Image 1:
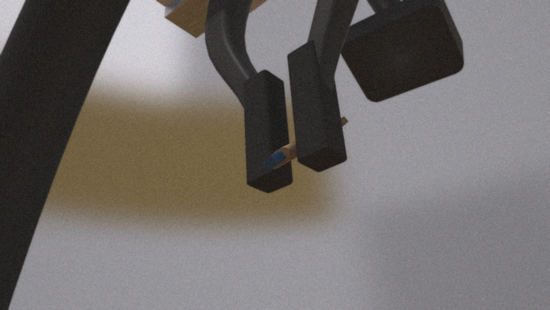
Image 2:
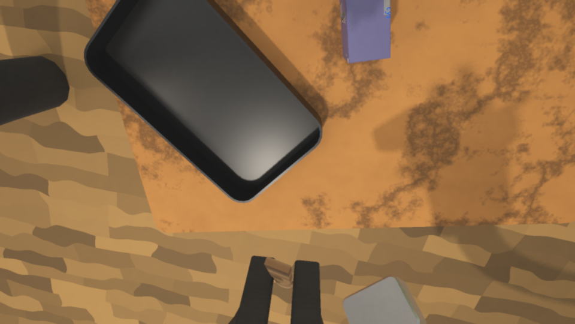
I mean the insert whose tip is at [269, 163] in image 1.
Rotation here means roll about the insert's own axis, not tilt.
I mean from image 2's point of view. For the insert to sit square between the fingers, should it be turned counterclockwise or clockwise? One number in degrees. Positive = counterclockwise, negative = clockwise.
+15
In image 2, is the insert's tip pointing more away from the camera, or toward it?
Away
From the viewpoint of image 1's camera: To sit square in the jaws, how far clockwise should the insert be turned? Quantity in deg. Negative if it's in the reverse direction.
+15
